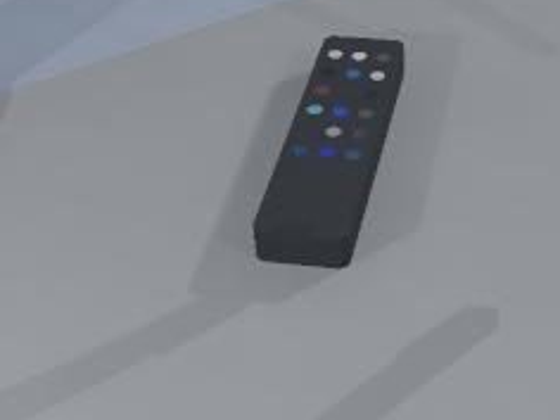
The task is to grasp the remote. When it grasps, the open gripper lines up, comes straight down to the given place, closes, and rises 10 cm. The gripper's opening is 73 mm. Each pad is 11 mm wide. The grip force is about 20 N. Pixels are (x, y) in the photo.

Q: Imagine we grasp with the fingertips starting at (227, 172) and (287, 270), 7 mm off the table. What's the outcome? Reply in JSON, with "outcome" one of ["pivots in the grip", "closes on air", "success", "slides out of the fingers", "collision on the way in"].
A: {"outcome": "slides out of the fingers"}
